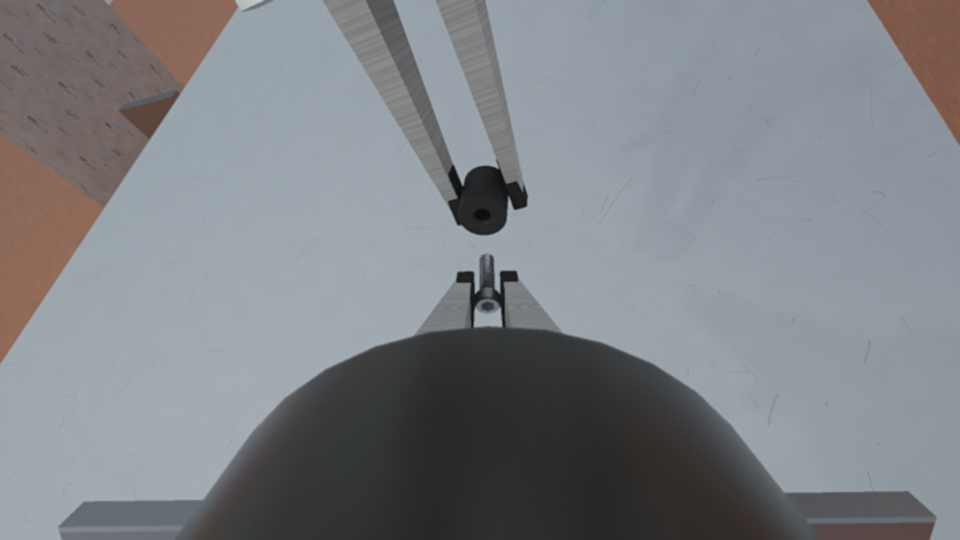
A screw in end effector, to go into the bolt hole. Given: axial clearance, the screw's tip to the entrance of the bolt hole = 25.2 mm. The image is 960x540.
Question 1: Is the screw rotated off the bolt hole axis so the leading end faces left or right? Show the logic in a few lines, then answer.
Leading end at (486, 258)
20 mm back along its center line: (487, 296)
If it were straight, that would be at (482, 296)
The difference has a component of 4.8 px right
At about 2.73 px/mm, that's 4.8 / 2.73 = 1.8 mm
Its rear end leans asin(1.8 / 20) = 5° that way, so its leading end points left
=> Left

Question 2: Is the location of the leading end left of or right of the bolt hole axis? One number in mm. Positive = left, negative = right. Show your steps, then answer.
Leading end at (486, 258), bolt hole at (482, 216)
Gap along the axis ≈ 25.2 mm
Pushed straight in, it lands at (491, 218)
Its miss has a component of 8.9 px right
Scale that way ≈ 2.33 px/mm
Offset = 8.9 / 2.33 = 3.8 mm
=> -3.8

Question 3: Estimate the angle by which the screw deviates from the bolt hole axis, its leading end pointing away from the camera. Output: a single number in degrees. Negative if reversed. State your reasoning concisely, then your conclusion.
If it were straight, the screw would be seen about 44° from end-on
It's seen about 44° from end-on
Its rear end leans 44 - 44 = 0°
=> 0

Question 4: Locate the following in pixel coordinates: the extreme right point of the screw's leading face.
(494, 259)

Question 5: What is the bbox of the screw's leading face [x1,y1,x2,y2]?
[479, 253, 494, 263]

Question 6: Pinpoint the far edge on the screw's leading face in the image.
(486, 263)

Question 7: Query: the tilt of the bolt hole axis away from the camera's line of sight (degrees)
39°

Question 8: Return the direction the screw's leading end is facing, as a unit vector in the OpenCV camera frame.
[0.00, -0.71, 0.71]

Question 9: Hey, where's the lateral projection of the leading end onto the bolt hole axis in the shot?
(477, 257)

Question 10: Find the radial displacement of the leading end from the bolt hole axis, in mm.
3.8 mm
